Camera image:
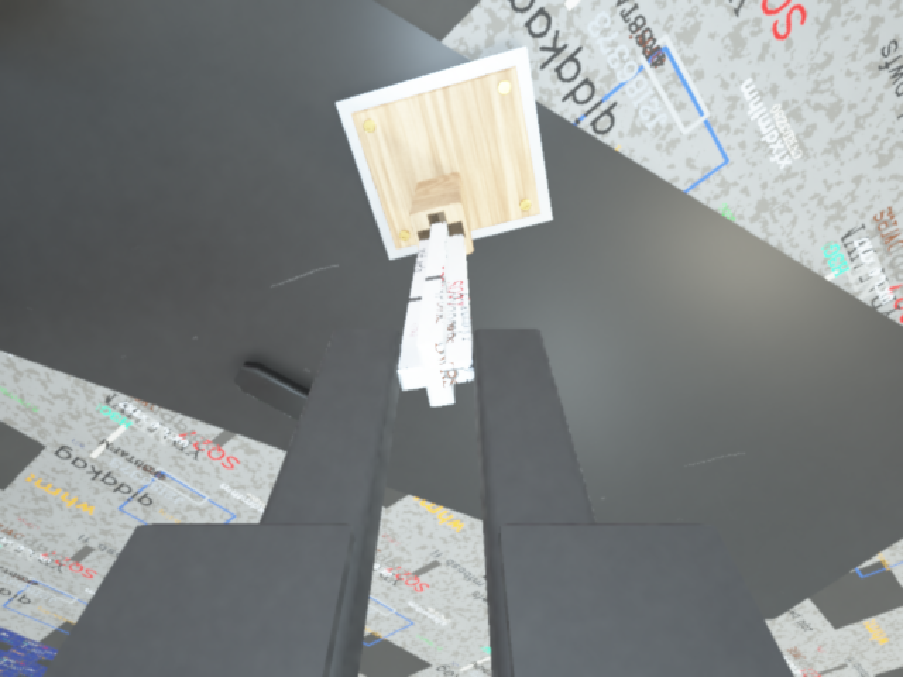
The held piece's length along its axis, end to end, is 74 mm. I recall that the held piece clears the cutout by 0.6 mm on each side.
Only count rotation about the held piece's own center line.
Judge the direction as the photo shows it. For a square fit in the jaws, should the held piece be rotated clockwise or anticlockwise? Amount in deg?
9.4° clockwise

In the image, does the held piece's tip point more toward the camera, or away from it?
away
